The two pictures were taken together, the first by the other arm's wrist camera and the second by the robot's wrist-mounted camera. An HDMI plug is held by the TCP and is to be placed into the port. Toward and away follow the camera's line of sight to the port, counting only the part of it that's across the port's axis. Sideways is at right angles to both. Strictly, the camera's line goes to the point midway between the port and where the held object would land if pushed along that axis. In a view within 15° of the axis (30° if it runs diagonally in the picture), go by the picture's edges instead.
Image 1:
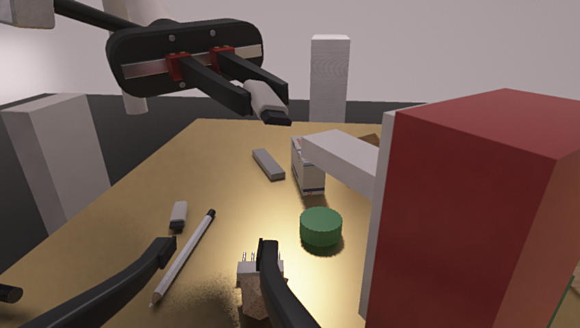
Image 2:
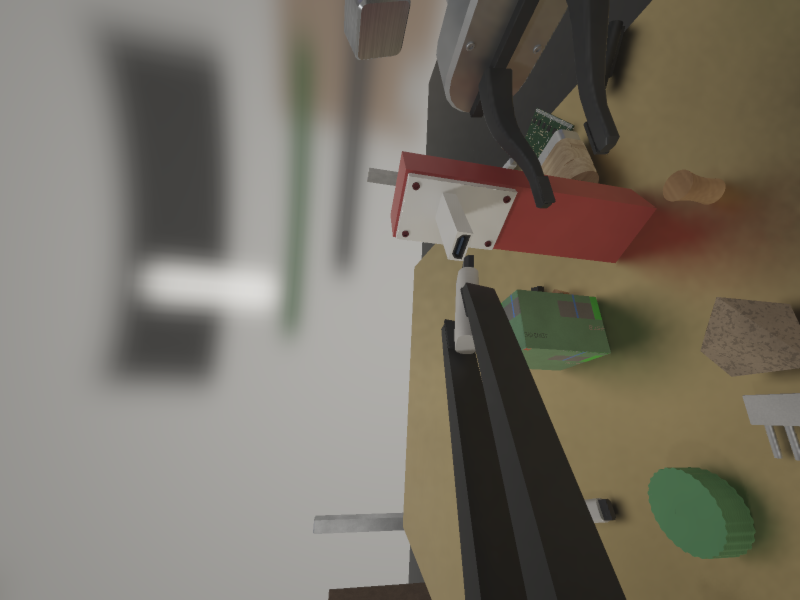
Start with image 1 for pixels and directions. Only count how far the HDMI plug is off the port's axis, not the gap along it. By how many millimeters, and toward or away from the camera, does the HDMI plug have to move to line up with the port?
6.9 mm away from the camera.
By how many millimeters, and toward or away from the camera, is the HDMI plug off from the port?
6.9 mm toward the camera.
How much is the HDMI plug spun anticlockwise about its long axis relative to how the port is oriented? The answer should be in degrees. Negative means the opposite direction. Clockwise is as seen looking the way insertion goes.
11
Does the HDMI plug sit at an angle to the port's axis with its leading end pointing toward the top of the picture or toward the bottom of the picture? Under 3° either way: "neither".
down
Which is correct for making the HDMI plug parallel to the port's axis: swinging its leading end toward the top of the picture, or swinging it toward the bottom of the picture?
up
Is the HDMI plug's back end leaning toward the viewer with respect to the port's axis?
no
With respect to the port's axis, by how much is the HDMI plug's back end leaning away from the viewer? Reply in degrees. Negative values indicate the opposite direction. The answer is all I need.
4
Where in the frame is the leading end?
[279, 121]
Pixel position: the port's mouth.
[318, 142]
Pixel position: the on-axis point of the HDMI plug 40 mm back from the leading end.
[257, 91]
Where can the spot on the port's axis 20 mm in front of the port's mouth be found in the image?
[294, 129]
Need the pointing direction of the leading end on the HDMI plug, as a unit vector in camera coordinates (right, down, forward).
[0.34, 0.54, -0.77]
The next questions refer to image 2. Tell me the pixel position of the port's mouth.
[460, 246]
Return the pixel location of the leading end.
[467, 264]
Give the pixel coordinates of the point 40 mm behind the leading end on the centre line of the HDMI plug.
[466, 332]
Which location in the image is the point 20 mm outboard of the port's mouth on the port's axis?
[468, 268]
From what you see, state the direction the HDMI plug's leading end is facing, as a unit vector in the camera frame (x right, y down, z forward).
[0.13, -0.78, 0.61]
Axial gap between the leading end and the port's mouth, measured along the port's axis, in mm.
25.0 mm
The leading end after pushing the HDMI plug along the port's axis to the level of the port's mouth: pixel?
[457, 237]
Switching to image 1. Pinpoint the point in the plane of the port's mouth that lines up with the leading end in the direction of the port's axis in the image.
[308, 137]
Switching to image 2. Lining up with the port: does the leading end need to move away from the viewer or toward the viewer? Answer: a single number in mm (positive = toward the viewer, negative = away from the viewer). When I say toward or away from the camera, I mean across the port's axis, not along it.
-6.9
